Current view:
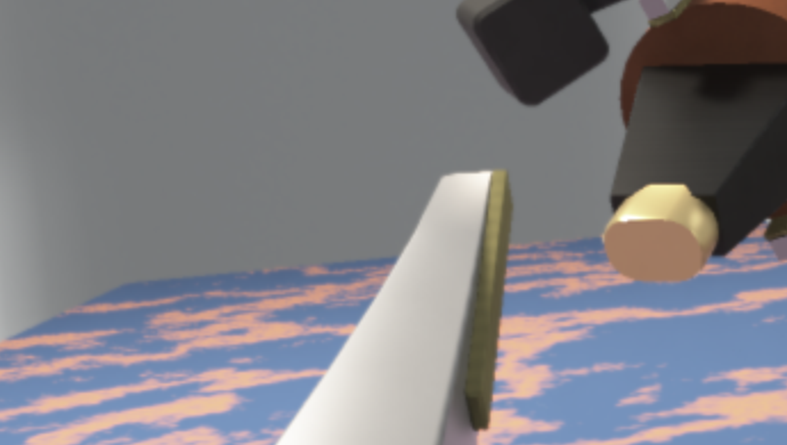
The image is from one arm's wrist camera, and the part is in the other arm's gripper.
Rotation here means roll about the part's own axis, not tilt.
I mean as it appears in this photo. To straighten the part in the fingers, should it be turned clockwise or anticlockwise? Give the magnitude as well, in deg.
Anticlockwise, 19°
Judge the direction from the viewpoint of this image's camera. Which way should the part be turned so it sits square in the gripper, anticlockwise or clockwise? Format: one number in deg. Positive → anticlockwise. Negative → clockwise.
+19
